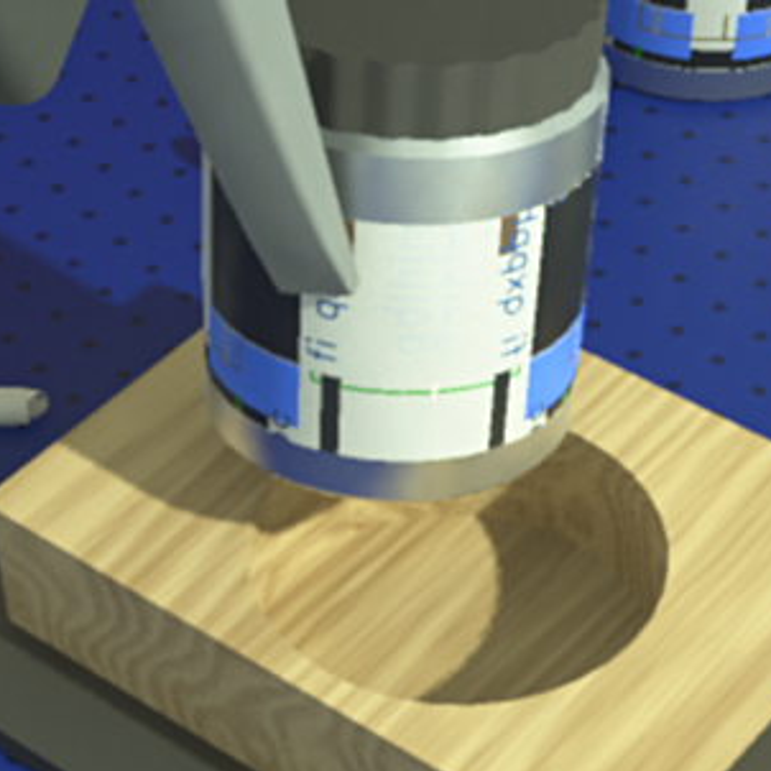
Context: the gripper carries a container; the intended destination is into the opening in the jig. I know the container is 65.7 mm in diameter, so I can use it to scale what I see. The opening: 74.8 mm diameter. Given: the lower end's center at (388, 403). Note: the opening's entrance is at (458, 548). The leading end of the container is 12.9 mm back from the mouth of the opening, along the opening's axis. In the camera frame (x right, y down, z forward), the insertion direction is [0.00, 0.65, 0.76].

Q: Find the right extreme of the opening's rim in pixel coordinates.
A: (668, 548)

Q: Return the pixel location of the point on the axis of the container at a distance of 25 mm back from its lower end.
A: (394, 280)

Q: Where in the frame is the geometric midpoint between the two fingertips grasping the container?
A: (397, 150)

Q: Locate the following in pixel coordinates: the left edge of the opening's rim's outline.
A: (247, 547)

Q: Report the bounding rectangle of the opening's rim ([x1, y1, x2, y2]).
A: [247, 407, 668, 705]

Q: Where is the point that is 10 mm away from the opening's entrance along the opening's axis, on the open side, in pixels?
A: (458, 506)

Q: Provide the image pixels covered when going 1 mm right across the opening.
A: 5.7

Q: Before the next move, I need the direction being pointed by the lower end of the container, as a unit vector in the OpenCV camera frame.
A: [-0.05, 0.75, 0.66]

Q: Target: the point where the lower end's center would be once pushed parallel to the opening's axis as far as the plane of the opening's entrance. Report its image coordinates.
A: (388, 457)

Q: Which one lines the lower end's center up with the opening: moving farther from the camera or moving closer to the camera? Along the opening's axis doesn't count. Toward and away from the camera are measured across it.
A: Closer

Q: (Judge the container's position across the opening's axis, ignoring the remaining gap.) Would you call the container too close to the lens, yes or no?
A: No

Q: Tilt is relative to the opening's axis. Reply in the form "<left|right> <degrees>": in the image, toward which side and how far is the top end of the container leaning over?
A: right 3

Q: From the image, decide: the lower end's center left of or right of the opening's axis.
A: Left

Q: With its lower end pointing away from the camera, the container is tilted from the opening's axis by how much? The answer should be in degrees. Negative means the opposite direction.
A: -8

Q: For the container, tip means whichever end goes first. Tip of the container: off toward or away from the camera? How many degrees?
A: Toward, 8°
